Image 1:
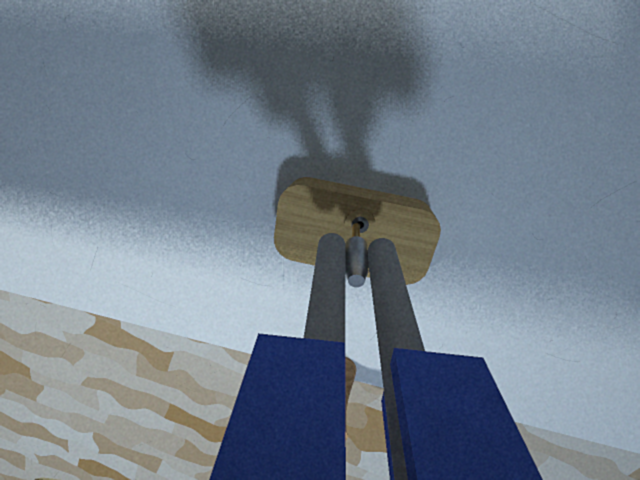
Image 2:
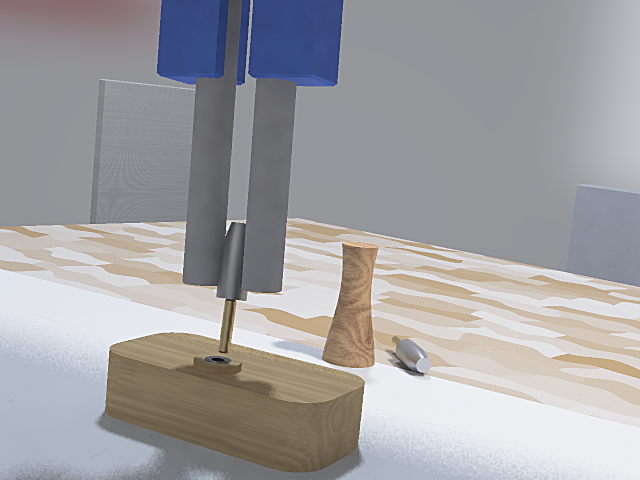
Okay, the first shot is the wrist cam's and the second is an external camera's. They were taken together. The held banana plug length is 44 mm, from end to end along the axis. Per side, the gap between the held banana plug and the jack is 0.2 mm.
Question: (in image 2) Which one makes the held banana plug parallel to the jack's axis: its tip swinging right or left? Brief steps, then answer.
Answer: Tip at [223, 352]
30 mm back along its center line: [235, 263]
If it were straight, that would be at [231, 264]
The difference has a component of 4.3 px right
At about 3.03 px/mm, that's 4.3 / 3.03 = 1.4 mm
Its back end leans asin(1.4 / 30) = 3° that way, so its tip points left
Answer: right

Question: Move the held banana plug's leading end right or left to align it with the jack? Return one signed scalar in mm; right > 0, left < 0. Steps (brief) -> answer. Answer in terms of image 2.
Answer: Tip at [223, 352], jack at [217, 359]
Gap along the axis ≈ 2.8 mm
Pushed straight in, it lands at [223, 361]
Its miss has a component of 5.2 px right
Scale that way ≈ 3.01 px/mm
Offset = 5.2 / 3.01 = 1.7 mm
Answer: -1.7

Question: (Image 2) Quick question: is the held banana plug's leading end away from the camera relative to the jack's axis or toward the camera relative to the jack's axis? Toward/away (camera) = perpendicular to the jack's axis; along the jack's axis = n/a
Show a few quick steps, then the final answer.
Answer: Image 2: tip at [223, 352], jack at [217, 359]
Image 1: tip at [356, 226], jack at [360, 224]
Let g be the gap along the axis, d the offset away from image 2's camera, and s the offset to the right in image 2
s ≈ 1.7 mm
In image 2 it looks 2.4 mm out along the axis: 0.96 g + 0.27 d = 2.4
In image 1 it looks 0.7 mm out along the axis: 0.33 g + 0.86 d + 0.39 s = 0.7
Solving: g = 2.8 mm, d = -1.0 mm
Answer: toward

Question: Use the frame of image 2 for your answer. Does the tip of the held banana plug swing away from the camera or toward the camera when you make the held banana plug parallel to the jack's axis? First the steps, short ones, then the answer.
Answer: Tip at [223, 352]
30 mm back along its center line: [235, 263]
If it were straight, that would be at [231, 264]
The difference has a component of 3.0 px away from the camera
At about 0.51 px/mm, that's 3.0 / 0.51 = 5.9 mm
Its back end leans asin(5.9 / 30) = 11° that way, so its tip points toward the camera
Answer: away

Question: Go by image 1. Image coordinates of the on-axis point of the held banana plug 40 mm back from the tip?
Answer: [356, 275]

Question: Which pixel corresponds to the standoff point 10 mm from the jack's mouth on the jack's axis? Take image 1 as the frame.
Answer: [359, 231]

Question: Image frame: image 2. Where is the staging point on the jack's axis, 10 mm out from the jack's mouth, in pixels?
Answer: [220, 330]

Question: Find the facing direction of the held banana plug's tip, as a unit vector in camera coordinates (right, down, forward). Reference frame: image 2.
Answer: [-0.13, 0.99, -0.07]

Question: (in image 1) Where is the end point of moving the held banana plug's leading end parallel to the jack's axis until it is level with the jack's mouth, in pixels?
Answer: [356, 224]

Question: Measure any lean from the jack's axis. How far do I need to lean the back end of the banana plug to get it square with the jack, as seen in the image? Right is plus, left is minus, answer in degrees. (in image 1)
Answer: -2°

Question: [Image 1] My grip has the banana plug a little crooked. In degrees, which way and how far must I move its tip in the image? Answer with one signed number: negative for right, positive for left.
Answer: -2°

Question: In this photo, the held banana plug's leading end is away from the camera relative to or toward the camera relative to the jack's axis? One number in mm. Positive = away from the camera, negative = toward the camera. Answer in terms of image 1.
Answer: -0.2
